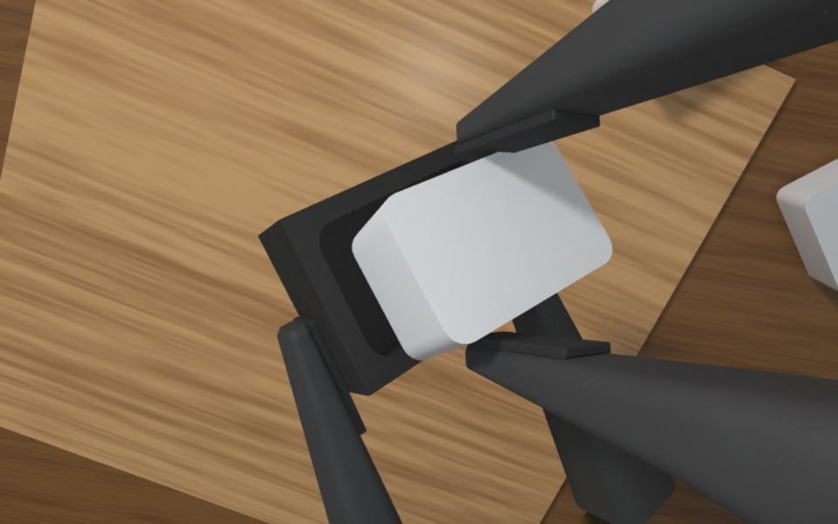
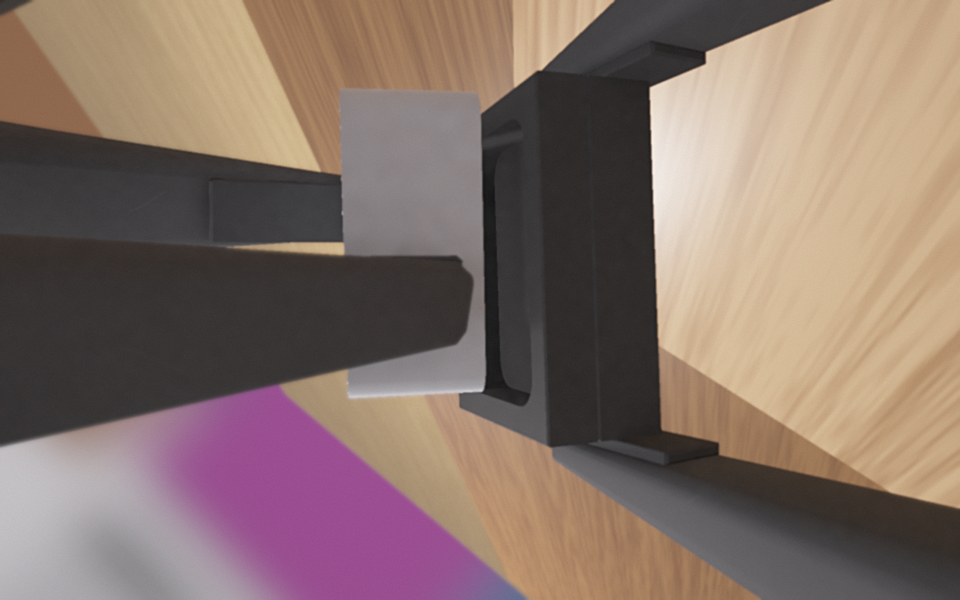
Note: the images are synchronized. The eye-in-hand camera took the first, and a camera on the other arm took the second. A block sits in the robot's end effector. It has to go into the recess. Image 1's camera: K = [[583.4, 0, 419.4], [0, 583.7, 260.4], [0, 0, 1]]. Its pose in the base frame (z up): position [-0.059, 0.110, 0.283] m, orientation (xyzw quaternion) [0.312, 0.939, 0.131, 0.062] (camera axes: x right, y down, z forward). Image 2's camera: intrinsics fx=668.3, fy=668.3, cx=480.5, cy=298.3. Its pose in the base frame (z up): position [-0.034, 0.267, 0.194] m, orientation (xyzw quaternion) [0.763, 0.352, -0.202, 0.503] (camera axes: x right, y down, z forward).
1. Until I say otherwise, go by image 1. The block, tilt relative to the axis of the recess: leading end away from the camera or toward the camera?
Away

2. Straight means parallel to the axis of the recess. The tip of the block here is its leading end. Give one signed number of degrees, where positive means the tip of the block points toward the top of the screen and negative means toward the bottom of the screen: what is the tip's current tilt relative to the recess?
-10

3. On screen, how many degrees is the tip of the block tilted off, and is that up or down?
10°, down

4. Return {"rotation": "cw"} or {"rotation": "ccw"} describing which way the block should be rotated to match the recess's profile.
{"rotation": "ccw"}

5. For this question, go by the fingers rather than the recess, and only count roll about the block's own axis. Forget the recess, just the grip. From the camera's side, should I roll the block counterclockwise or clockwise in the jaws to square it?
clockwise

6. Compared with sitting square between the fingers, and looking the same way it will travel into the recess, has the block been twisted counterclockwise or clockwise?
counterclockwise

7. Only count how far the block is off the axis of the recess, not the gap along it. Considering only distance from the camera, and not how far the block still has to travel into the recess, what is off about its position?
It is too far from the camera

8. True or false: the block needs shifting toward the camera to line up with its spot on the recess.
True

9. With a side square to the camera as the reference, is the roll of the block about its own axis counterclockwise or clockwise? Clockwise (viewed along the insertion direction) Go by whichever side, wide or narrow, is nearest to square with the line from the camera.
Clockwise

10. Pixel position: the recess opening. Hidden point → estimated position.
[428, 252]

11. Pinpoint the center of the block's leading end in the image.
[461, 260]

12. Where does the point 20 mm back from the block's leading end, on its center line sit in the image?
[499, 235]

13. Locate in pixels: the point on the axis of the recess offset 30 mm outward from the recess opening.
[492, 233]

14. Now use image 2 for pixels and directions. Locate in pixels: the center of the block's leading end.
[467, 245]

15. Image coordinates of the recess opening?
[490, 266]

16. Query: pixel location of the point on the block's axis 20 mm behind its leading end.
[363, 247]

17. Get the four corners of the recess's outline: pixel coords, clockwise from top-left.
[457, 154], [523, 110], [533, 411], [465, 388]

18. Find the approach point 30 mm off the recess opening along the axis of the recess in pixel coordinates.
[345, 269]

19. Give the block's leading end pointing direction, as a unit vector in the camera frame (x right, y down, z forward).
[0.98, -0.03, 0.17]

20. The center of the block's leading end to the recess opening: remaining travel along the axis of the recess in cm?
0.70 cm

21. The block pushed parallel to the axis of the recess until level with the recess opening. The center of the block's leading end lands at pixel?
[499, 245]

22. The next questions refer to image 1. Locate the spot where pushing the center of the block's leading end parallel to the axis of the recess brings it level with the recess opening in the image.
[448, 263]
